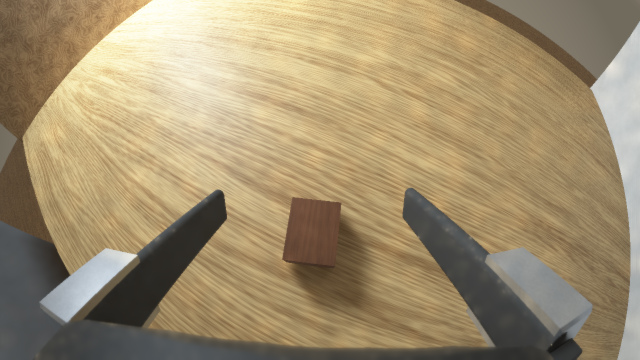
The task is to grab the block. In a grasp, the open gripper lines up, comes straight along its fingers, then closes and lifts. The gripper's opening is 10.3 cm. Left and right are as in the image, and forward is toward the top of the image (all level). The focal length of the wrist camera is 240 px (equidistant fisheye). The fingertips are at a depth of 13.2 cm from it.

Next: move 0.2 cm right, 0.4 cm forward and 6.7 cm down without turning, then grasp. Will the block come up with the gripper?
Yes.

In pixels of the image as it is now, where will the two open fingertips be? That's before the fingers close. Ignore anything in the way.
[257, 227] and [380, 226]

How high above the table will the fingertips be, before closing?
1.4 cm
